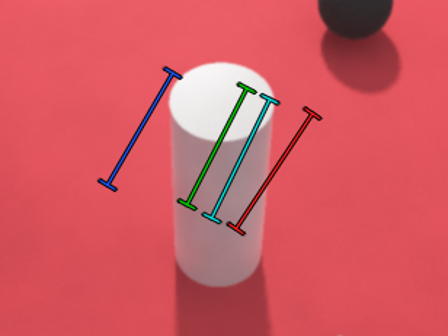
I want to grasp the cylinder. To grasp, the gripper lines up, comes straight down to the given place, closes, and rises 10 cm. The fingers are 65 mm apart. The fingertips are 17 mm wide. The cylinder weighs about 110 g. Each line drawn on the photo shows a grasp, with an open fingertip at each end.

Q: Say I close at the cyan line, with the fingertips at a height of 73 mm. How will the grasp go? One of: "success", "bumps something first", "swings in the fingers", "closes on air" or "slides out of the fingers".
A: success
